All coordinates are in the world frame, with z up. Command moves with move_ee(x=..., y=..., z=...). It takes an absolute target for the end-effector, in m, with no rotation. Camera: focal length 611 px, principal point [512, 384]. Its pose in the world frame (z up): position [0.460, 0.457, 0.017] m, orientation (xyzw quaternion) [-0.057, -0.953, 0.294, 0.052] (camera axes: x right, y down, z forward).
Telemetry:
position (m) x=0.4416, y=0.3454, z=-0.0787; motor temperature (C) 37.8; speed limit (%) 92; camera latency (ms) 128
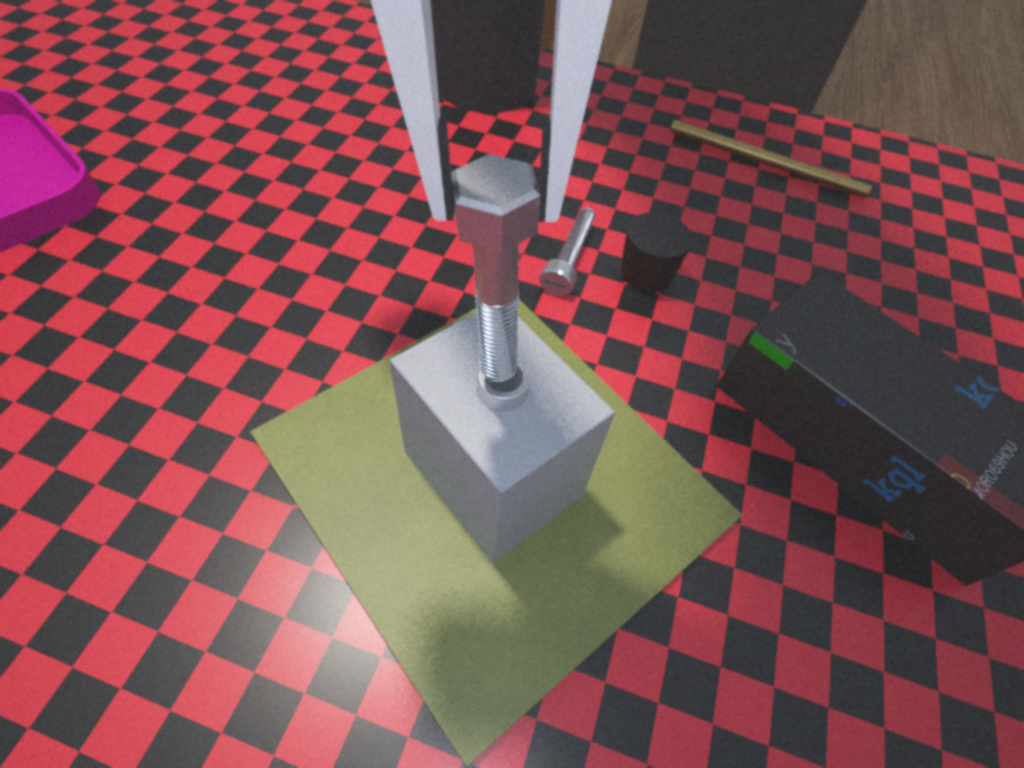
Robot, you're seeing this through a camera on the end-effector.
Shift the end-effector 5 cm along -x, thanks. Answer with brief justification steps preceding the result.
Now at x=0.4416, y=0.3454, z=-0.0787
Move by x=-0.0500, y=0.0000, z=0.0000
x: 0.4416 - 0.0500 = 0.3916
y: 0.3454 + 0.0000 = 0.3454
z: -0.0787 + 0.0000 = -0.0787
Final answer: move_ee(x=0.3916, y=0.3454, z=-0.0787)
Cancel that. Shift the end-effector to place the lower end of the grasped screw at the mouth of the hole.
move_ee(x=0.4394, y=0.3446, z=-0.0851)
